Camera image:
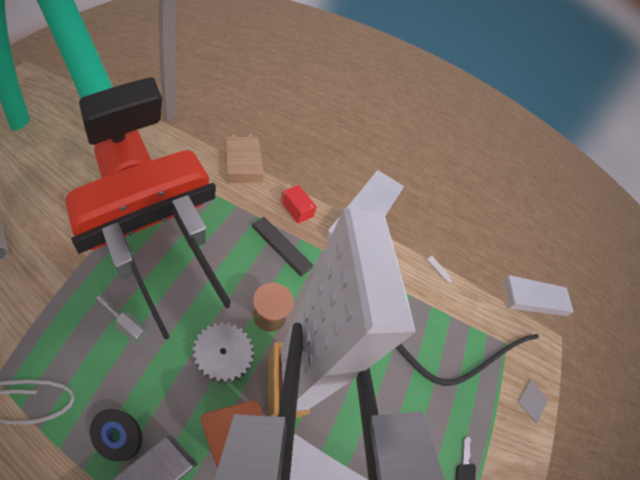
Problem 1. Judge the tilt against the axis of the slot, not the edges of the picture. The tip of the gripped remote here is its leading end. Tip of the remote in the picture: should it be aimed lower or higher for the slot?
higher
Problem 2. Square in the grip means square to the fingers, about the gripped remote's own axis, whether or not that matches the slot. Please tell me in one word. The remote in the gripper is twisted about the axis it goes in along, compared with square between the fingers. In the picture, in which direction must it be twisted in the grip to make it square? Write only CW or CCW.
CW
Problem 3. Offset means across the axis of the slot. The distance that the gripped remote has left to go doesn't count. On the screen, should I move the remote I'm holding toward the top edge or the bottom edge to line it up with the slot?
top
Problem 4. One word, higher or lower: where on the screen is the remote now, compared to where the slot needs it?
lower
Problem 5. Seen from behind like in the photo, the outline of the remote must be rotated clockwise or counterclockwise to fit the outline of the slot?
clockwise
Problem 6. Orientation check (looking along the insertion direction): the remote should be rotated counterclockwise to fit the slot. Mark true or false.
False
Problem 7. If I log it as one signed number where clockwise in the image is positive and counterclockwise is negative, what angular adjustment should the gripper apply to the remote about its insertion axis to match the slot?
2°
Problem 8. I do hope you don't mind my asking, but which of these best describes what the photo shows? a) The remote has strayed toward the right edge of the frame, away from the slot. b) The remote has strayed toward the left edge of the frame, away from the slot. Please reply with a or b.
b
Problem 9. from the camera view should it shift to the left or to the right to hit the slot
to the right
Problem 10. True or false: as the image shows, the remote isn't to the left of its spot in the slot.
False
